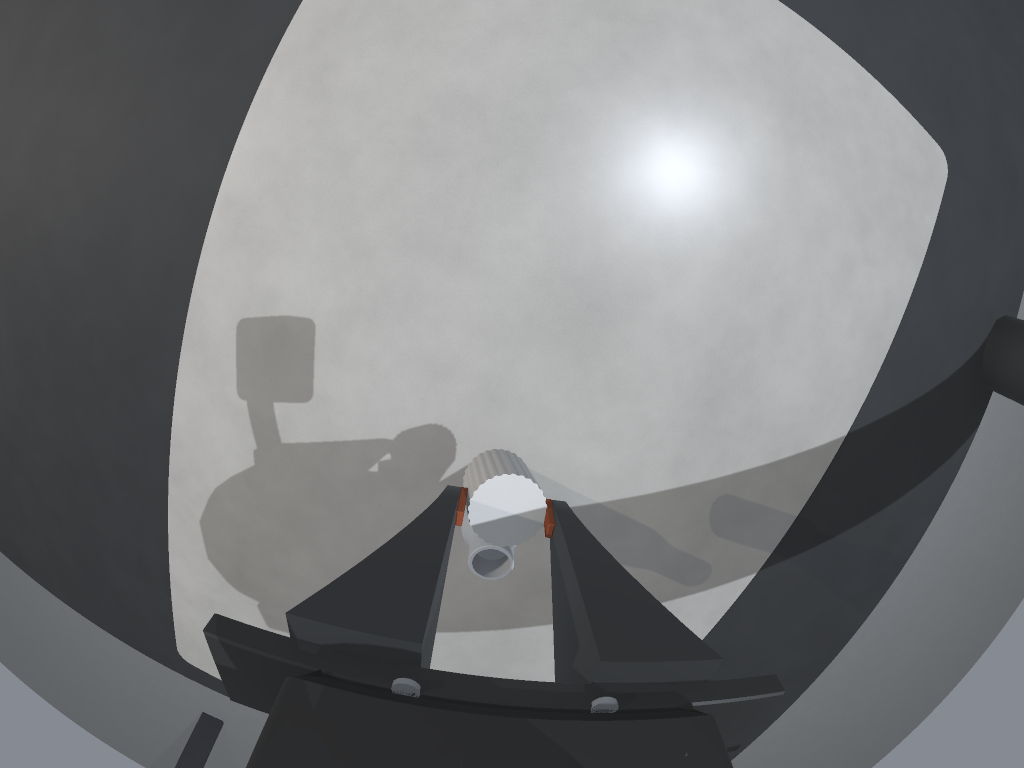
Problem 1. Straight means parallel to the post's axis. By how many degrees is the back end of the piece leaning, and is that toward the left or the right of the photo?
7°, toward the right.
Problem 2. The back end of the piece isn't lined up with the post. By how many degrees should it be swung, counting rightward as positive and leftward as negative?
-7°
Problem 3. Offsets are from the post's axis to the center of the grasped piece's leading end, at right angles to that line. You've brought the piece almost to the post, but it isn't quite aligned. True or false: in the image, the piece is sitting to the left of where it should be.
False
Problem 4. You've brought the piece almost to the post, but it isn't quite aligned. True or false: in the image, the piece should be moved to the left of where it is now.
True
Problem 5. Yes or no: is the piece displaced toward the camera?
Yes
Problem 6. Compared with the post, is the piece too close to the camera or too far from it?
Too close
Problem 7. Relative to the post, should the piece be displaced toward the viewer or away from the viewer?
Away from the viewer
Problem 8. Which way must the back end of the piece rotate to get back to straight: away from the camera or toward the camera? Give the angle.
Away from the camera, 11°
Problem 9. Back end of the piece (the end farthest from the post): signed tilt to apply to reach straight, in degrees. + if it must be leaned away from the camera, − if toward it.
11°
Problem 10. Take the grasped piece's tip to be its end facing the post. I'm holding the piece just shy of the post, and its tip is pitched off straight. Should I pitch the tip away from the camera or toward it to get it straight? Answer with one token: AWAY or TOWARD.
TOWARD
